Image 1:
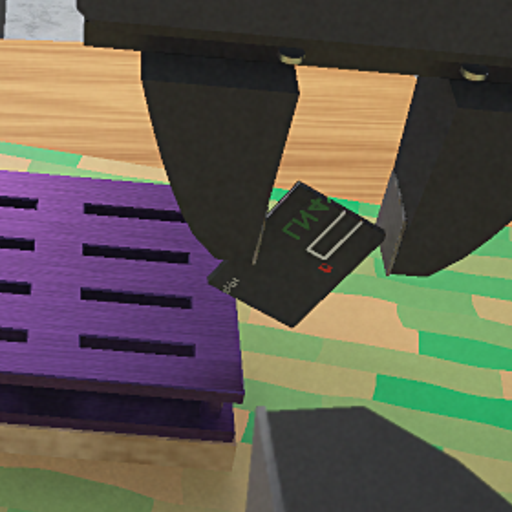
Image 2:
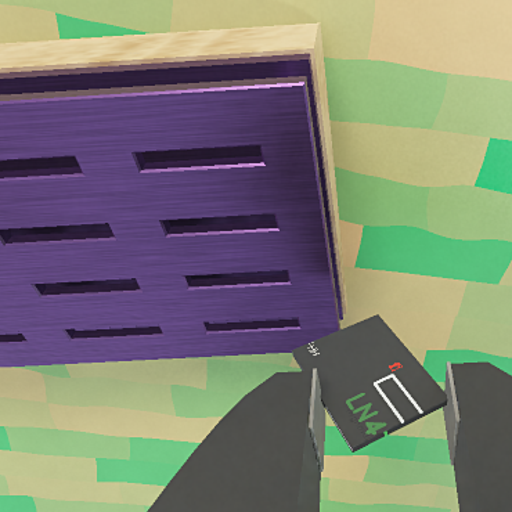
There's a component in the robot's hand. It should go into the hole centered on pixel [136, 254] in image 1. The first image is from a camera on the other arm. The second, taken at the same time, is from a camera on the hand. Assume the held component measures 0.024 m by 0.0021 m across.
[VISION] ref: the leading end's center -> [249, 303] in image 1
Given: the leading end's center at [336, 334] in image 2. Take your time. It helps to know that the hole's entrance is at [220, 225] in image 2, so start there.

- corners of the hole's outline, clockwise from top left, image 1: [83, 244], [188, 253], [188, 263], [83, 254]
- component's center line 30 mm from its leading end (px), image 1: [337, 214]
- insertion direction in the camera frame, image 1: [-0.07, 0.73, 0.68]
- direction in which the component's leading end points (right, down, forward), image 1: [-0.53, 0.62, 0.58]
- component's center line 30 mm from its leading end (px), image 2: [397, 418]
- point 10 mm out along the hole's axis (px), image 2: [211, 252]
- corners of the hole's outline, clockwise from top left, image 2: [161, 221], [274, 215], [277, 229], [167, 235]
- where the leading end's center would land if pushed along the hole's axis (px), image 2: [337, 305]
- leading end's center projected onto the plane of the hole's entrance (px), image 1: [241, 337]
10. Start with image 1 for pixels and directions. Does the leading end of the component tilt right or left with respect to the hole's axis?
left
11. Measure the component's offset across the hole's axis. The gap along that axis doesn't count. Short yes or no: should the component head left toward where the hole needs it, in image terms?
Yes
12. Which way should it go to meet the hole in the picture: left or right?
Left
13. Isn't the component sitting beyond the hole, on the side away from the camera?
No
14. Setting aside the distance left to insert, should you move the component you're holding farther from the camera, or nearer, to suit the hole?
Farther
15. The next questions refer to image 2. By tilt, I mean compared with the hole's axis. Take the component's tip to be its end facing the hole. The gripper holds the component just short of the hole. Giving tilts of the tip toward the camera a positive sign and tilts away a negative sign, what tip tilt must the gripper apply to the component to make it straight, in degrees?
+10°
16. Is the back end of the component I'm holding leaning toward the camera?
Yes.
